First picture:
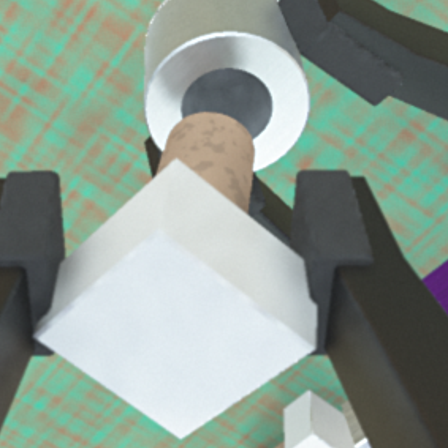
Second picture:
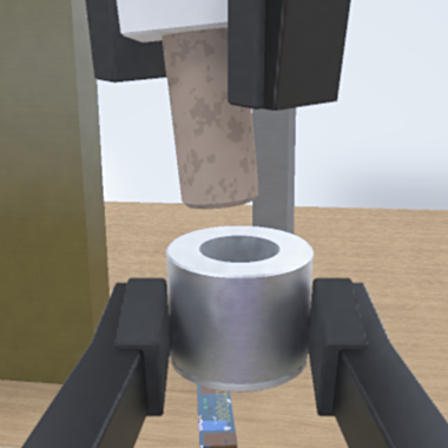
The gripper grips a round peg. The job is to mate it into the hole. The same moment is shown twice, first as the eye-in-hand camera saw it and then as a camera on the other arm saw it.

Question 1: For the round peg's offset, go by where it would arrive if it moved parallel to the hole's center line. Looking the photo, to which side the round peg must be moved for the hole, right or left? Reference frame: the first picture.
Right

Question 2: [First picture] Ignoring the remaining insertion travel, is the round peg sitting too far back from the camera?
Yes.

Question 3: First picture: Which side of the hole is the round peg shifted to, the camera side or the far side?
The far side, 1.8 mm.

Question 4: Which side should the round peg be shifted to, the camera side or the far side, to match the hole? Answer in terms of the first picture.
The camera side, 1.8 mm.

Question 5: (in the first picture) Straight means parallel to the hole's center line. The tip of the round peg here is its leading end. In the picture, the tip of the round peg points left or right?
right
